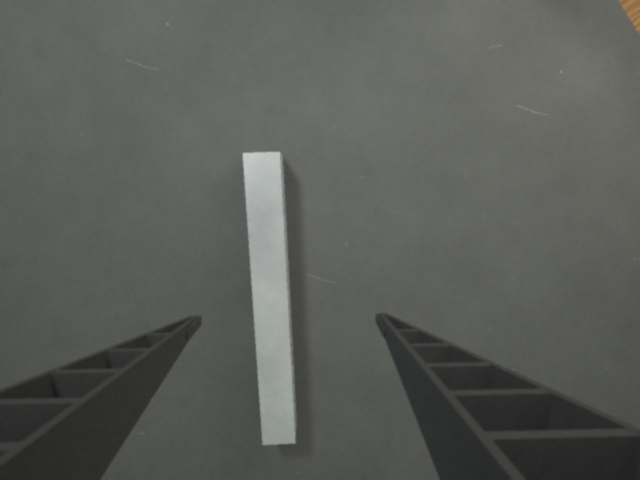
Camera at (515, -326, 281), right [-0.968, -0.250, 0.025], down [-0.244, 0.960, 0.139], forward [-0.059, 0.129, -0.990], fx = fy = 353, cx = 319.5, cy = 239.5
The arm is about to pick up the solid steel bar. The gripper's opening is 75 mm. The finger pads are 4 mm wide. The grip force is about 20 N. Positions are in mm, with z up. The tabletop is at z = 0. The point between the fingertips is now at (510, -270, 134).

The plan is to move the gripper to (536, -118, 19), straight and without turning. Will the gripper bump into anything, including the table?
Yes

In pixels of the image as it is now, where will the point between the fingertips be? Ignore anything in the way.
(222, 435)

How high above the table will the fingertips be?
19 mm

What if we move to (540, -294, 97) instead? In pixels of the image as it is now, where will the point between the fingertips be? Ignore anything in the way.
(249, 237)

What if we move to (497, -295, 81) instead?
(327, 250)
